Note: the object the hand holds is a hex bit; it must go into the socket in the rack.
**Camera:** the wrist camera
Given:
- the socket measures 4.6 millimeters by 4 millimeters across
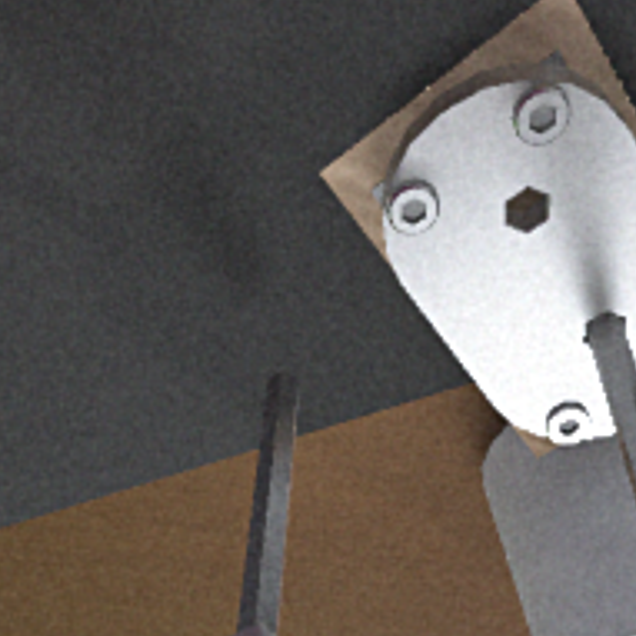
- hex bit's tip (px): x=283, y=384
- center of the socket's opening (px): x=527, y=210
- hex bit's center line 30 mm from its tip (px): x=265, y=557
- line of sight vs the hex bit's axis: 31°
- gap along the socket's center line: 1.7 mm
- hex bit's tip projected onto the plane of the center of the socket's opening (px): x=283, y=376

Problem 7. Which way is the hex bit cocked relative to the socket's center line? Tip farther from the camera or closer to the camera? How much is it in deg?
farther, 3°

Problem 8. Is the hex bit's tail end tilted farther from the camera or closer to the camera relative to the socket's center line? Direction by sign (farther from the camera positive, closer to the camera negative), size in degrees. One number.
-3

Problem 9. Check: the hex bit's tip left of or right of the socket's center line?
left

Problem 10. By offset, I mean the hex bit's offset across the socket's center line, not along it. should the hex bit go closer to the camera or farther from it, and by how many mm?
closer to the camera, 14.7 mm

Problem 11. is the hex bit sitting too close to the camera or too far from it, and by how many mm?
too far from the camera, 14.7 mm

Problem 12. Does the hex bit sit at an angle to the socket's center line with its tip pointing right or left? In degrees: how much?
right, 1°

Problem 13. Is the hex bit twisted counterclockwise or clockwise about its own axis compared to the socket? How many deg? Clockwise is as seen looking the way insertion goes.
clockwise, 5°
